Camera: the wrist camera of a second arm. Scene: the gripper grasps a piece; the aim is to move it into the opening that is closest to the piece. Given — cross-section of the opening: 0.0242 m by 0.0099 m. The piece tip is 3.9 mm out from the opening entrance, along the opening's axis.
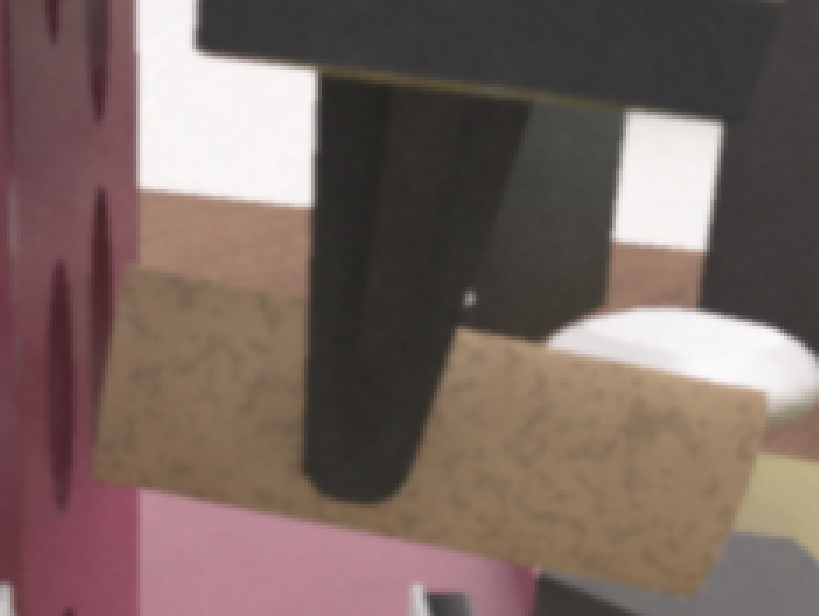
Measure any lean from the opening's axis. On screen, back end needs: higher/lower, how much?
Higher, 8°
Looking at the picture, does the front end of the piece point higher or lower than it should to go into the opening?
higher
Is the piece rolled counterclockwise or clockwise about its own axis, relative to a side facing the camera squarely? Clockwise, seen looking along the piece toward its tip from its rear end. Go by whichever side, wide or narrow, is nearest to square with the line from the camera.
counterclockwise
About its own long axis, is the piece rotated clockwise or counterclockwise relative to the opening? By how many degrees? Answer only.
counterclockwise, 8°
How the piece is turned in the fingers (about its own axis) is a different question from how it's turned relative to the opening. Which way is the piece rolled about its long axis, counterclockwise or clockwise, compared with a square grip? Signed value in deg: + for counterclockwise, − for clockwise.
-13
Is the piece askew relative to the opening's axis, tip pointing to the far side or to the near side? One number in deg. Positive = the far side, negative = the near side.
-6
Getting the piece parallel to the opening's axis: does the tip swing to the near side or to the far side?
far side
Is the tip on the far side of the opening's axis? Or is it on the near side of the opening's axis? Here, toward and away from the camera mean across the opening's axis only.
far side
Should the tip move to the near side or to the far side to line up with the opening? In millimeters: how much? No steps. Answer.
near side, 4.3 mm
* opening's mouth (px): (61, 390)
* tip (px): (109, 375)
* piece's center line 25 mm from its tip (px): (356, 424)
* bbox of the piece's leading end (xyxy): [92, 264, 127, 479]
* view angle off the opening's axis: 77°
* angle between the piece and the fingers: 95°
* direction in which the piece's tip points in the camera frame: [-0.98, -0.19, 0.01]
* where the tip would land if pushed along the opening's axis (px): (71, 373)
